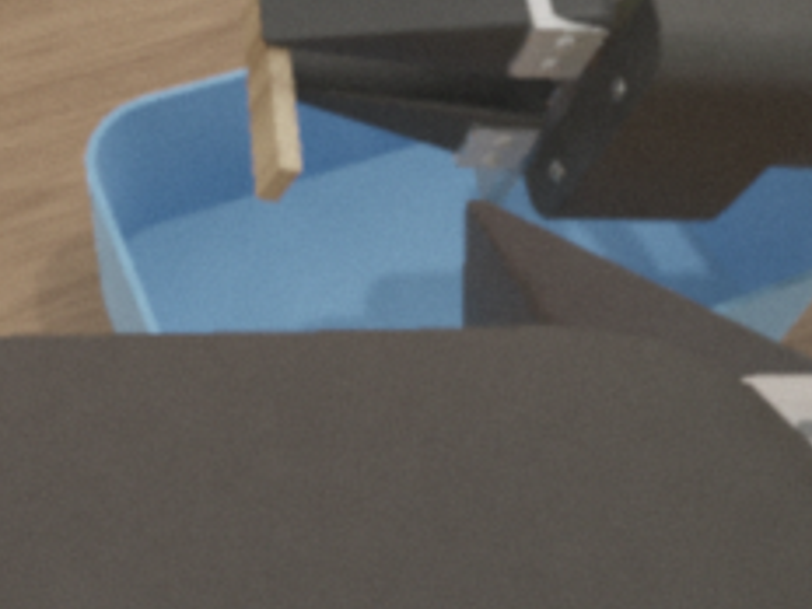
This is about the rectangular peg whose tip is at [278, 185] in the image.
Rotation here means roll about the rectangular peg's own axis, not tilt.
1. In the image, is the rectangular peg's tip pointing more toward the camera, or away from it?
toward
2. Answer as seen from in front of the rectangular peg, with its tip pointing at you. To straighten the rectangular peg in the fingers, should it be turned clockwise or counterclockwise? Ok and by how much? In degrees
counterclockwise, 12 deg
